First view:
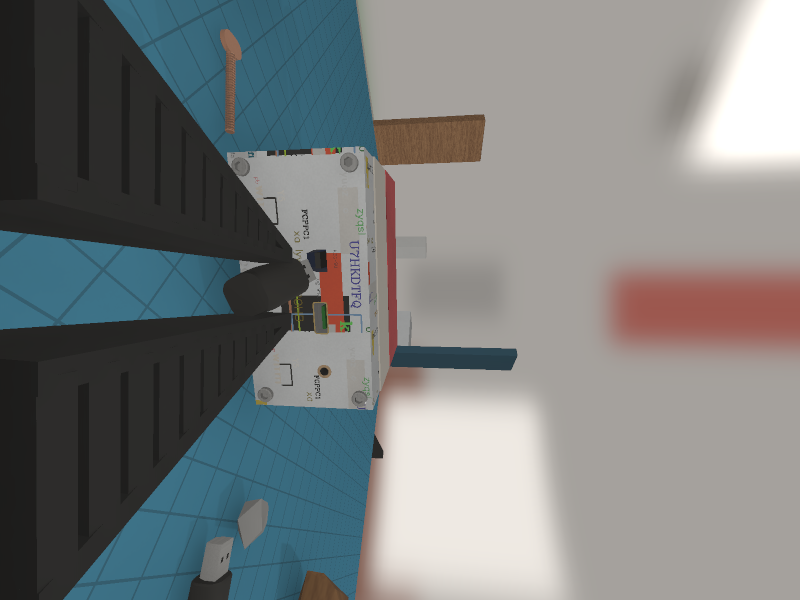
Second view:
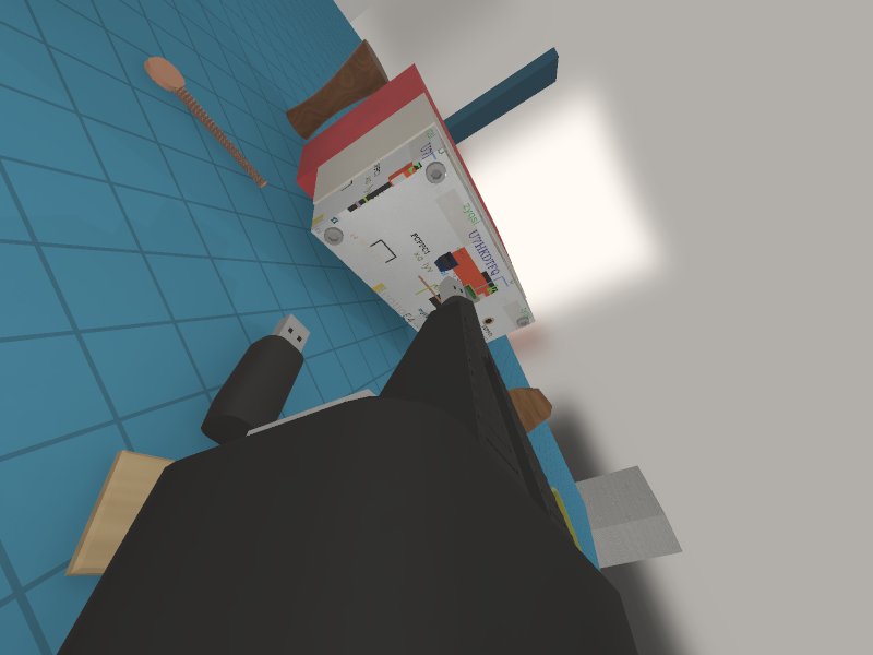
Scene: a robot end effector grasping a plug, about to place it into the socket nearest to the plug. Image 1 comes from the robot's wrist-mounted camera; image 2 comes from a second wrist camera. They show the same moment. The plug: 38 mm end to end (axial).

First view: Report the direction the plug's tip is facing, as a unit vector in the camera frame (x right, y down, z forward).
[0.10, -0.25, 0.96]
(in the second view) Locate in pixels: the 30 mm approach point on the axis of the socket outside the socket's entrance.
[459, 317]
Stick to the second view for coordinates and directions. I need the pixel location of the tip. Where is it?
[449, 284]
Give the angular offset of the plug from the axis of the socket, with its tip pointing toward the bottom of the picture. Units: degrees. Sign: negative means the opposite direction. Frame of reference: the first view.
-3
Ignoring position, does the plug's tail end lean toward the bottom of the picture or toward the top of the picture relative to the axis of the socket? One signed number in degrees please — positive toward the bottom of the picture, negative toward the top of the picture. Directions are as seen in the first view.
3
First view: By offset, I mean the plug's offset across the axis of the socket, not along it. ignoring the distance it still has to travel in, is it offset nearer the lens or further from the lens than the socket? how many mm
further from the lens, 3 mm
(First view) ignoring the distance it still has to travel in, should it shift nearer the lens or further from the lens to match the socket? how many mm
nearer the lens, 3 mm
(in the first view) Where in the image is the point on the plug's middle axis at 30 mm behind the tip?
[261, 289]
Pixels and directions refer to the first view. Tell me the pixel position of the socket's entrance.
[316, 260]
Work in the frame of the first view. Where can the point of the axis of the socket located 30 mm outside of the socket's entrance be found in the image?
[281, 269]
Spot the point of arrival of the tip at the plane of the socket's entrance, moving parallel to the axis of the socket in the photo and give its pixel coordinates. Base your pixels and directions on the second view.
[445, 270]
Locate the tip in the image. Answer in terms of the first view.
[303, 272]
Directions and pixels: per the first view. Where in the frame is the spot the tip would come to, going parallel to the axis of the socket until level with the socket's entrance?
[312, 269]
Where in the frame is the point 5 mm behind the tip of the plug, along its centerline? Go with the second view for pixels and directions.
[451, 293]
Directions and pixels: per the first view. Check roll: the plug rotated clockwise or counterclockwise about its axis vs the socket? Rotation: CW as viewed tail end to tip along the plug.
Counterclockwise
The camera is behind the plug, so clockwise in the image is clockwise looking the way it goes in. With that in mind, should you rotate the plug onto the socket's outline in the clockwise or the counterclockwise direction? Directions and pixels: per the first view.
Rotate it in the clockwise direction.
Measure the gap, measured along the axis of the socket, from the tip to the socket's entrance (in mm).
9 mm
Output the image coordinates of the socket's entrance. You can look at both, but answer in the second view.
[445, 262]
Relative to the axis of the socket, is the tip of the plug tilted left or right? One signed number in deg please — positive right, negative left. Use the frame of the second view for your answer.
-1
